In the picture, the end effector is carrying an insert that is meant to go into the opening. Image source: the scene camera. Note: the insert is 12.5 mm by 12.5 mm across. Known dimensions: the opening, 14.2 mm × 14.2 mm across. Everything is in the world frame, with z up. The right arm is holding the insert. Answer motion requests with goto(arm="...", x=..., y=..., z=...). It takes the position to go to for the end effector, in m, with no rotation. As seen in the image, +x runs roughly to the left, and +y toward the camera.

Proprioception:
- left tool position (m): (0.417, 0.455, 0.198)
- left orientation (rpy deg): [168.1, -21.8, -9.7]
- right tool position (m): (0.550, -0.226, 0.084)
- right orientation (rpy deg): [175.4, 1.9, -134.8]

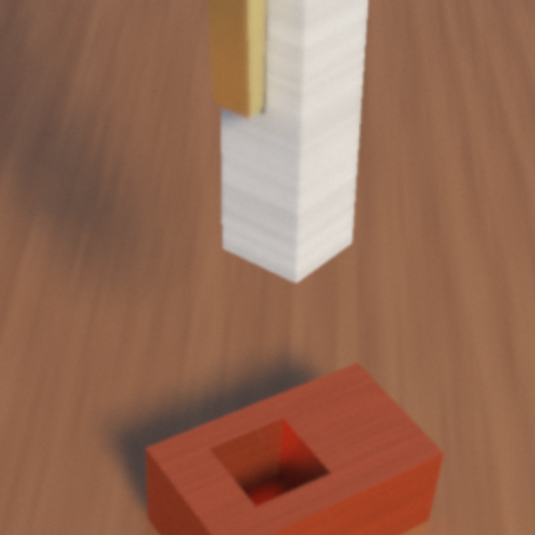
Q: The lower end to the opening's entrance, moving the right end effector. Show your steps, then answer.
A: Now at (0.550, -0.226, 0.084)
Move by (0.000, 0.000, -0.044)
x: 0.550 + 0.000 = 0.550
y: -0.226 + 0.000 = -0.226
z: 0.084 - 0.044 = 0.040
Answer: goto(arm="right", x=0.550, y=-0.226, z=0.040)
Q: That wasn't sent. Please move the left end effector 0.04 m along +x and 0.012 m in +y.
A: goto(arm="left", x=0.457, y=0.467, z=0.198)
